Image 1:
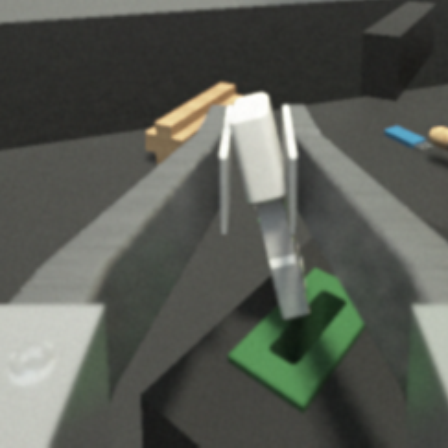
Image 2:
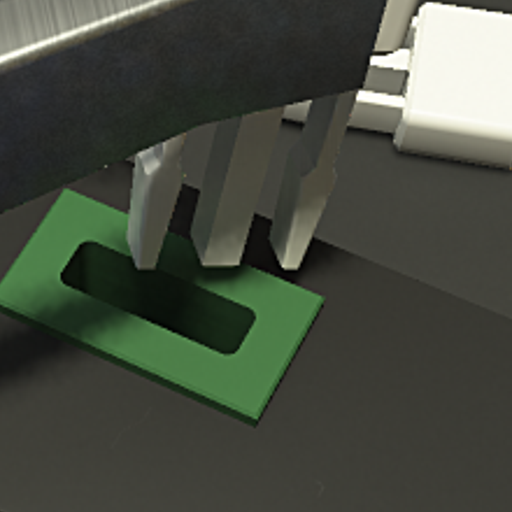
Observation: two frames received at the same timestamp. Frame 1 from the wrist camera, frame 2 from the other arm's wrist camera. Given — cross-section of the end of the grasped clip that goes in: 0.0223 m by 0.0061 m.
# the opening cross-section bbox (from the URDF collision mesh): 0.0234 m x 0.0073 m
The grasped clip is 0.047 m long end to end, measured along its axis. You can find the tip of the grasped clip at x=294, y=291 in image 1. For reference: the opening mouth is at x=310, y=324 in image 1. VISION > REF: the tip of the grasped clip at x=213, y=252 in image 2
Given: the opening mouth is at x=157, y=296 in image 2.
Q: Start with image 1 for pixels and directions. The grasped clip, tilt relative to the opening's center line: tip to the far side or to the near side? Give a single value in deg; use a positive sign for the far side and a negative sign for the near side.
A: -9

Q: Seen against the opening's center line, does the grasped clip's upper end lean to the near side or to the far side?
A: Far side

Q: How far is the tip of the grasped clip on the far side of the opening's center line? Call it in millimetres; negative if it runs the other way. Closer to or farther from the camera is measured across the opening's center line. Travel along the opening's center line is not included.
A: 7

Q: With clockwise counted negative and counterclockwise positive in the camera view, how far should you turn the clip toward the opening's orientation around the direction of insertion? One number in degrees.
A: -38°

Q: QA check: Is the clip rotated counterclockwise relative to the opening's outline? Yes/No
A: Yes

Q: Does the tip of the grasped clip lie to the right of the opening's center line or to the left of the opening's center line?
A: Left

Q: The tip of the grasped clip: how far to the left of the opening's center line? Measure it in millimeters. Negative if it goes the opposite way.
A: 4

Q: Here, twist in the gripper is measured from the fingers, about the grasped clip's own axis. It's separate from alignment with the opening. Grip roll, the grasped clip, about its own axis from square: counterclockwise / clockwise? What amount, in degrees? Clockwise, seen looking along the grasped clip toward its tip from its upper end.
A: Clockwise, 1 degree

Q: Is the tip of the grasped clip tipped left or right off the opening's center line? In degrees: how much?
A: Right, 15 degrees

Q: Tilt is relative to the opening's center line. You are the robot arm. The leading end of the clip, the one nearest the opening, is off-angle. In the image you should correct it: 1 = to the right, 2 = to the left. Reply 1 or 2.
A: 2
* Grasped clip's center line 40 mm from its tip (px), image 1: x=254, y=130
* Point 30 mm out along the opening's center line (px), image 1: x=312, y=203
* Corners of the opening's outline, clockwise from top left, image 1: x=322, y=288, x=348, y=301, x=294, y=367, x=266, y=349
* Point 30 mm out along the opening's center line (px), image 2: x=177, y=106
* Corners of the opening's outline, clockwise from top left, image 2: x=84, y=237, x=260, y=312, x=233, y=358, x=55, y=280
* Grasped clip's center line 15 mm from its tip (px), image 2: x=244, y=137
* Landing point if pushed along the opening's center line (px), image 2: x=210, y=266
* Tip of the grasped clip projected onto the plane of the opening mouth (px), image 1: x=294, y=301

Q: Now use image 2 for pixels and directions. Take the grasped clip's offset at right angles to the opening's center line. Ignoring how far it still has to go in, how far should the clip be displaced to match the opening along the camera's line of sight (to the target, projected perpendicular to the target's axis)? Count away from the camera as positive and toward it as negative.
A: -5 mm

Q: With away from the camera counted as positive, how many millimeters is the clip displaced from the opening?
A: 5 mm
